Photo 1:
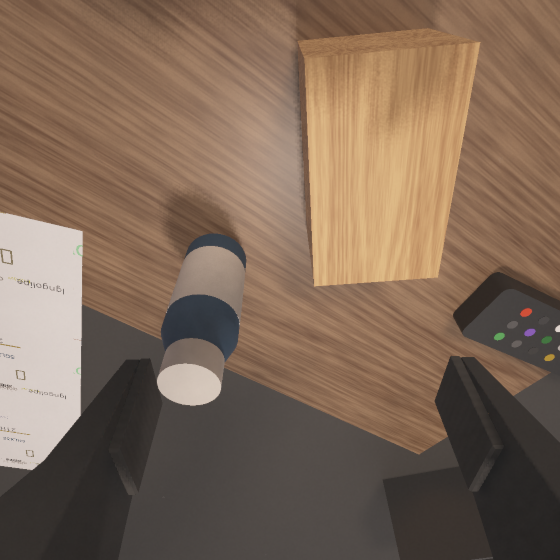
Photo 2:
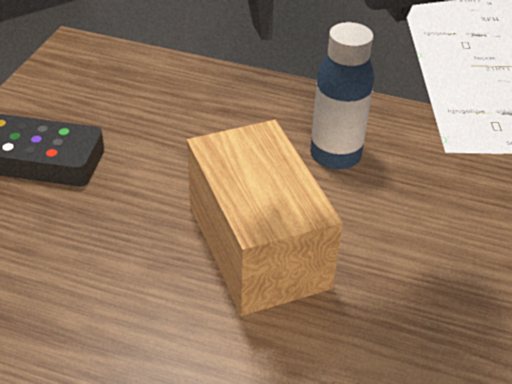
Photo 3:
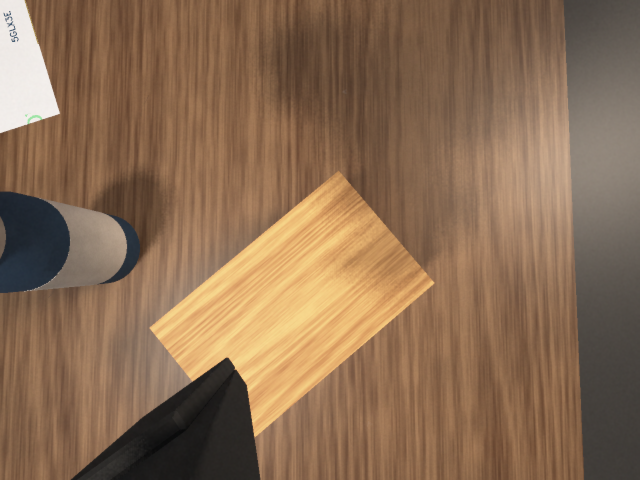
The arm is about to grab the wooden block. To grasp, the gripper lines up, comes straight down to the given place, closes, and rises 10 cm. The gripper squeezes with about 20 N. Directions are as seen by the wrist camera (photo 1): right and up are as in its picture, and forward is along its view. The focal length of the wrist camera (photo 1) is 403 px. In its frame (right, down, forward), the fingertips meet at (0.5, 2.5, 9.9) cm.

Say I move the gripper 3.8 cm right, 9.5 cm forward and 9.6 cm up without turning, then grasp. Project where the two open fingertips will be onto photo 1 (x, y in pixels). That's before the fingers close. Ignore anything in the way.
(295, 131) and (440, 130)

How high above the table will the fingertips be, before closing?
1.9 cm

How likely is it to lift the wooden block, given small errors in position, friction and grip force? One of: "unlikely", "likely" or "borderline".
likely
